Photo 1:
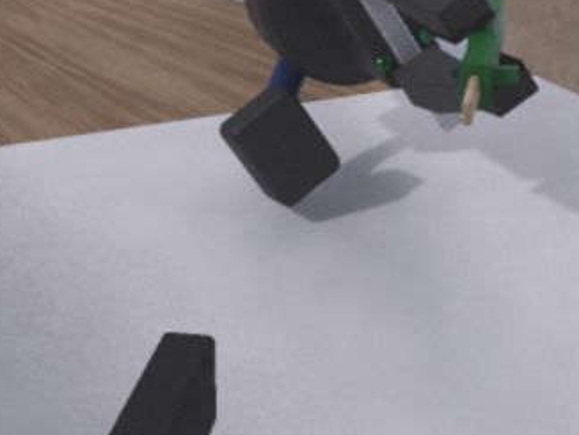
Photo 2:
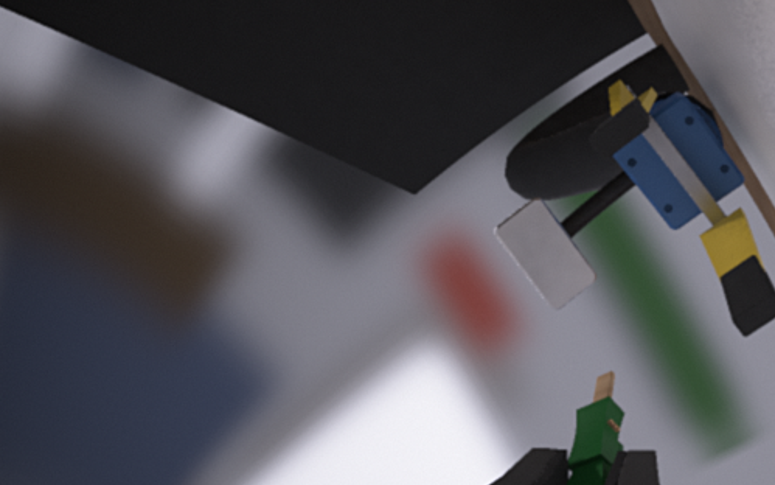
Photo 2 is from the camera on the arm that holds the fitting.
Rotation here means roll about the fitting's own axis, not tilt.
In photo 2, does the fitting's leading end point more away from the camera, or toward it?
away
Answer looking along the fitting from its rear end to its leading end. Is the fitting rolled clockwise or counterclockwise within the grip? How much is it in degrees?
29° counterclockwise
